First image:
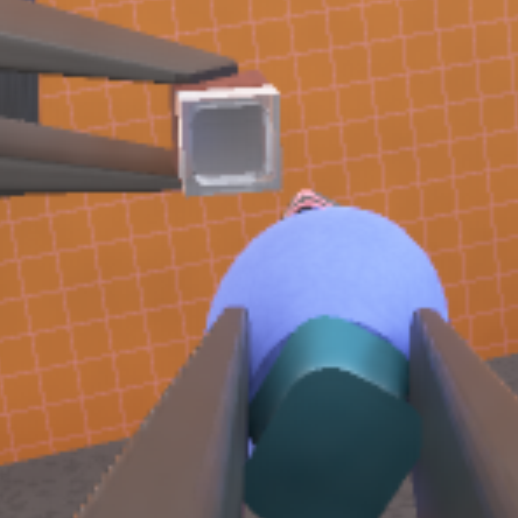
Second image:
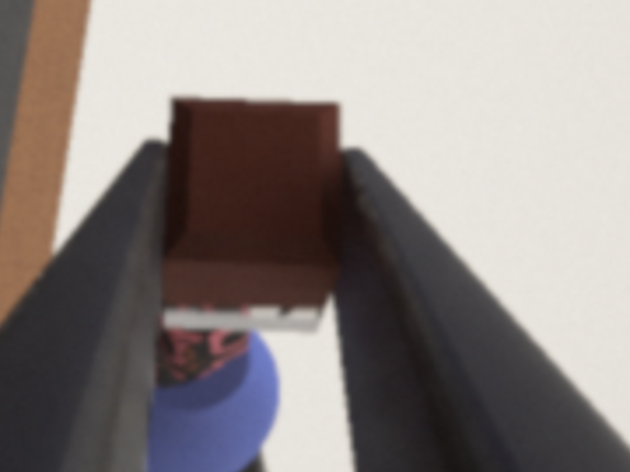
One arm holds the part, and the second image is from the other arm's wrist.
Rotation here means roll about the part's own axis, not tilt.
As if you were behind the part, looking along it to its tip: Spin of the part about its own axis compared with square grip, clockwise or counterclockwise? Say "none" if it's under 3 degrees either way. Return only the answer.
Clockwise
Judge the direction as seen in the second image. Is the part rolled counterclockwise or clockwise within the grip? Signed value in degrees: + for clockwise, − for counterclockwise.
-29
